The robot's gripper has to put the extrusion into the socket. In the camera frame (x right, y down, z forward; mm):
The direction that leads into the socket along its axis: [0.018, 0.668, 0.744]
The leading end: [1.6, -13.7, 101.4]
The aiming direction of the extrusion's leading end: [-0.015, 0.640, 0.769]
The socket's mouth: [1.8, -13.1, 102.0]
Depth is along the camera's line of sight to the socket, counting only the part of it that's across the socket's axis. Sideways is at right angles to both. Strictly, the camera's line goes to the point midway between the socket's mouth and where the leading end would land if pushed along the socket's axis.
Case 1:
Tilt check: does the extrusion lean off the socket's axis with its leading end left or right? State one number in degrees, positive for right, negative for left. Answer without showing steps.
-2

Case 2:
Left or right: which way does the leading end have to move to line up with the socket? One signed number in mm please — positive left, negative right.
-0.3

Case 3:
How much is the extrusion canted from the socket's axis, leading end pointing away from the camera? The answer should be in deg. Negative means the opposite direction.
2

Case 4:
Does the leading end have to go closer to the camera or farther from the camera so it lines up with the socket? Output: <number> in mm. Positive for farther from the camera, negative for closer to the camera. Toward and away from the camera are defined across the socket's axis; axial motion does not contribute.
0.0
